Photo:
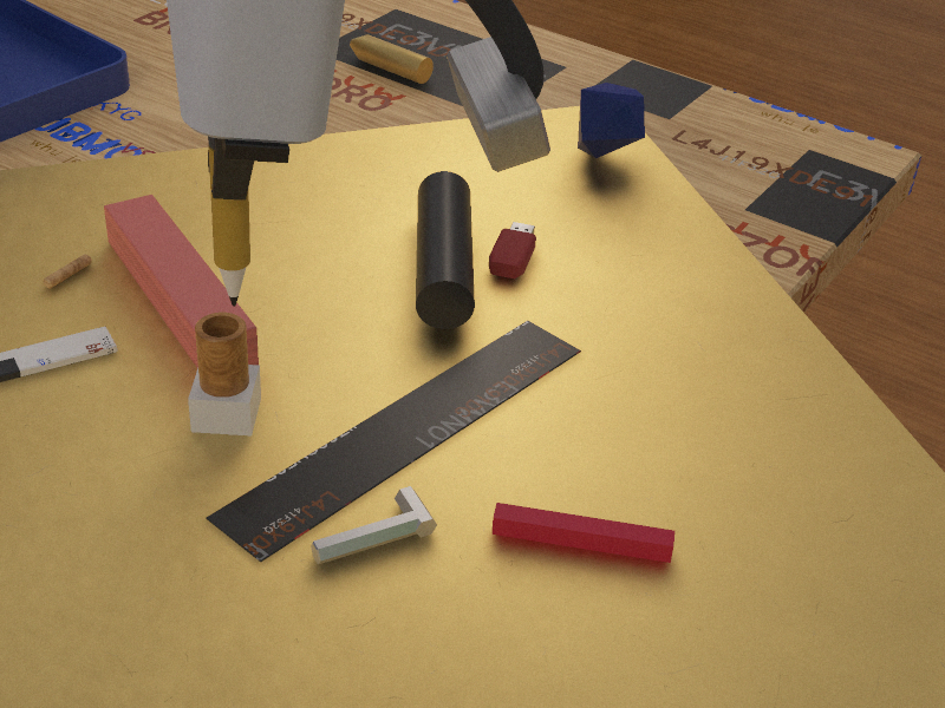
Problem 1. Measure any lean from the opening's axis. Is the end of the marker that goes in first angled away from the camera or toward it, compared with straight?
away
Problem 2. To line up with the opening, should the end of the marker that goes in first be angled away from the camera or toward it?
toward
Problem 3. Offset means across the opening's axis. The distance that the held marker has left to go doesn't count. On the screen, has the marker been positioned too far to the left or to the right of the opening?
It has been positioned too far to the right.
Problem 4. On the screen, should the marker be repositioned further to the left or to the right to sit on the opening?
It should be repositioned further to the left.
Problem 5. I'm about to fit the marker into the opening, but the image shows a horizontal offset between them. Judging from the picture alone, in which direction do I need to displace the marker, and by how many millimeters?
Left, 6.1 mm.
